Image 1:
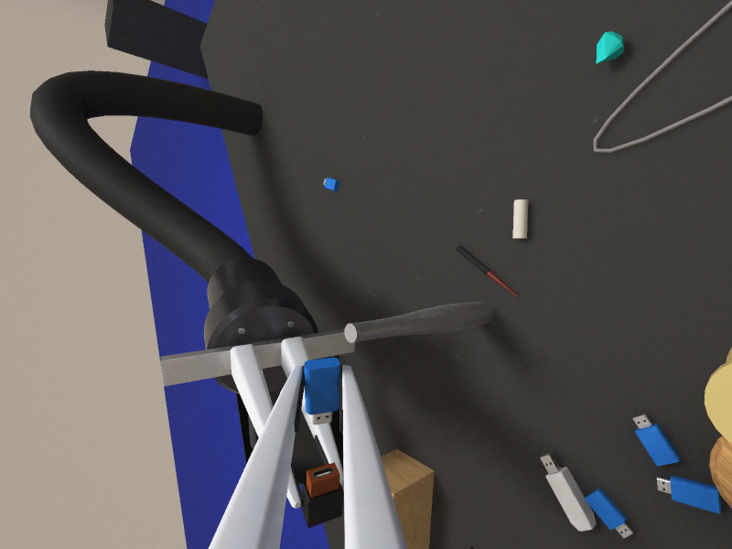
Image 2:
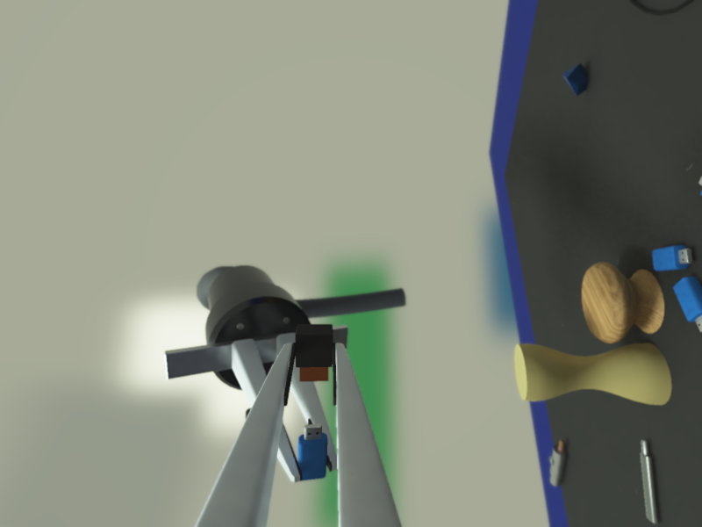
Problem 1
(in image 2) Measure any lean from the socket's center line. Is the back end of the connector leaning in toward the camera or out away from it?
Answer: toward
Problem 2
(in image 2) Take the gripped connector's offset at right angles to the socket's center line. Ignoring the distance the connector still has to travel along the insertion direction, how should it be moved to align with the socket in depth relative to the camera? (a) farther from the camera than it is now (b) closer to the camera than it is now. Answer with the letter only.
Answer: a
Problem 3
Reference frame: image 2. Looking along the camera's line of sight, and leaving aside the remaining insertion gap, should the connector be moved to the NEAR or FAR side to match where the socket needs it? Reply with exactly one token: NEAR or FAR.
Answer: FAR
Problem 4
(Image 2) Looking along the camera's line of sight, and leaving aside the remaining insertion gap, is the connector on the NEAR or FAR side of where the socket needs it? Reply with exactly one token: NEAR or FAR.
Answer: NEAR
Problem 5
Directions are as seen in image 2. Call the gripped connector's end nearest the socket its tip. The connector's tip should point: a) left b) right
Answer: a
